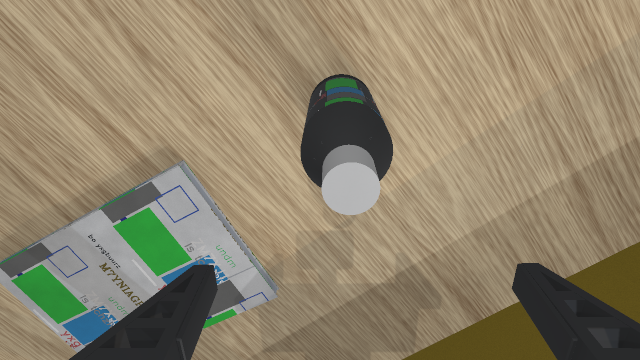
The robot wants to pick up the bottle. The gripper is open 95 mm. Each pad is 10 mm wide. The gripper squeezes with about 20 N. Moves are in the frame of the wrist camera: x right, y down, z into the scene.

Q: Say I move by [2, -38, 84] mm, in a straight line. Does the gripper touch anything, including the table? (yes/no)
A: no

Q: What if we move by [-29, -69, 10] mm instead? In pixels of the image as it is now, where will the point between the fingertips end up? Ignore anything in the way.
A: [275, 69]

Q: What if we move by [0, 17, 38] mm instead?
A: [353, 294]
